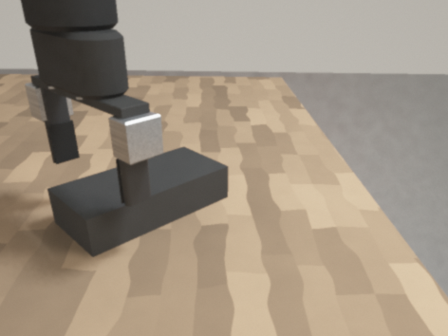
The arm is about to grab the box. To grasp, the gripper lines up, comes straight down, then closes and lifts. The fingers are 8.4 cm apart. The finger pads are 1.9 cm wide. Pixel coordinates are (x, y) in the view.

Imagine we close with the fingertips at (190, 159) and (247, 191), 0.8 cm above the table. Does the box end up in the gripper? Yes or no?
No
